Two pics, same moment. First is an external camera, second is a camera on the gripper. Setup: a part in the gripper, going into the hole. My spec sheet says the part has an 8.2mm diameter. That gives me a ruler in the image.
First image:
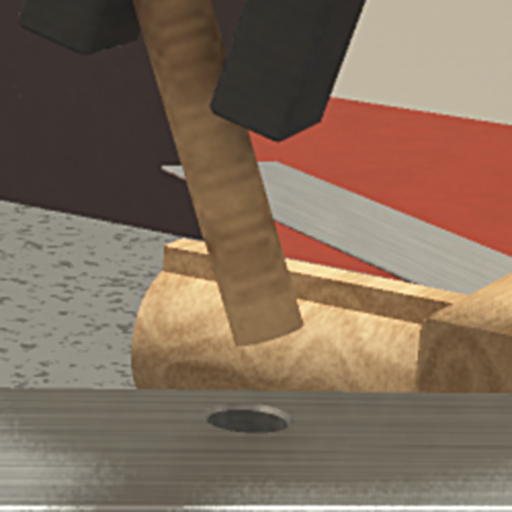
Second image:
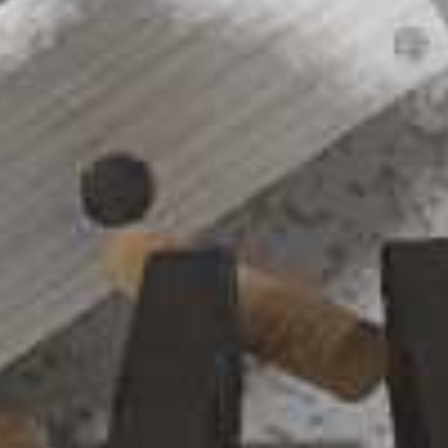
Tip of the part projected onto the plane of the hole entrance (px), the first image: (264, 405)
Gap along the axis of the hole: 8.6 mm
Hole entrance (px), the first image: (247, 417)

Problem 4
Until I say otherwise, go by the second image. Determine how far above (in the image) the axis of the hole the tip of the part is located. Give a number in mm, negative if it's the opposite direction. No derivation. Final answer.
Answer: -5.1

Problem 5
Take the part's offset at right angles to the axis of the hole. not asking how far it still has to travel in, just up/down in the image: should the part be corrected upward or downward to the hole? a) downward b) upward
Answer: b
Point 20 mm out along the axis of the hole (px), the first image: (259, 245)
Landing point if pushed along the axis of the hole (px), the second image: (119, 234)
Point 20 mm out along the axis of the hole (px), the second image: (151, 246)
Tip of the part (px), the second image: (132, 257)
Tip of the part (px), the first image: (269, 334)

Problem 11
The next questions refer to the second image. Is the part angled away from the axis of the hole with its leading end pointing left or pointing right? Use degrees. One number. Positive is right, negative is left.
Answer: -21.2

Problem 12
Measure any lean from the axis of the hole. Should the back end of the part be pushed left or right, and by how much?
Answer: Left, 21.2°
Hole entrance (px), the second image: (118, 194)
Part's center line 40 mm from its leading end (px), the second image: (355, 360)
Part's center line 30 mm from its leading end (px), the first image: (193, 76)
